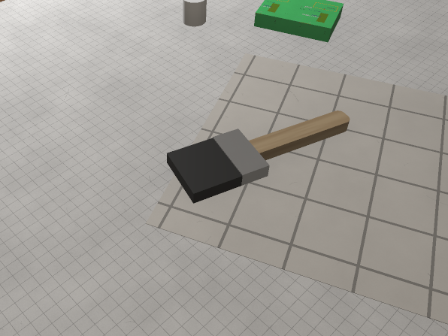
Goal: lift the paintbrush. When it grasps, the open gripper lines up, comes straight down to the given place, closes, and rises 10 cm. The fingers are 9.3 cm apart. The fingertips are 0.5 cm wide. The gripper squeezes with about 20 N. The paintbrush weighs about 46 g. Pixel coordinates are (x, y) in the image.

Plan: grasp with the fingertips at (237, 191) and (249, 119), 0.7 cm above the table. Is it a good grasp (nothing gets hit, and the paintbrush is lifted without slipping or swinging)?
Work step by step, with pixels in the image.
Way in: clear.
The fingers overlap it by 0.6 cm from their tips.
Width at the pads: 5.1 cm
Once gripped, the pads press on it about 30° from head-on.
Weight: about 46 g
Center of mass: (248, 153), 1.2 cm horizontally from the middle of where it's gripped
The pads can hold that.
Answer: Yes
